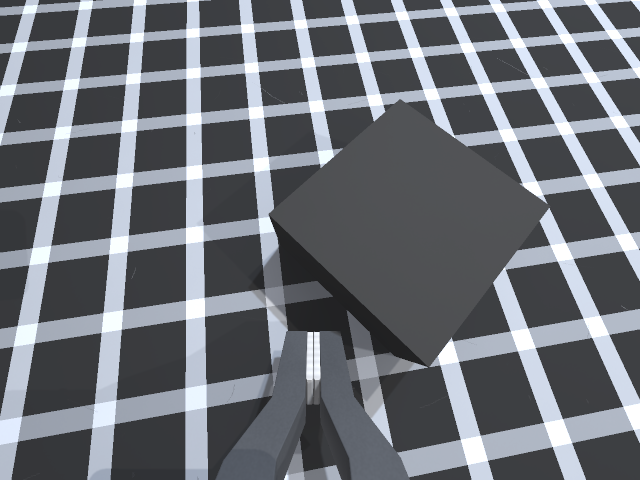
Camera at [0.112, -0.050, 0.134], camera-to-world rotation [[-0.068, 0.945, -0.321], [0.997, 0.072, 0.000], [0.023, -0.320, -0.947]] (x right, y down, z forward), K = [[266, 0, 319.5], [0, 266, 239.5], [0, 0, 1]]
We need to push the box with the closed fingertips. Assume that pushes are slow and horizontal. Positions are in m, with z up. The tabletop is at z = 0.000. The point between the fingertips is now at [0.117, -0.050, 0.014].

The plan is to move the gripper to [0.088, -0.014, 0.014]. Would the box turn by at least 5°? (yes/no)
yes
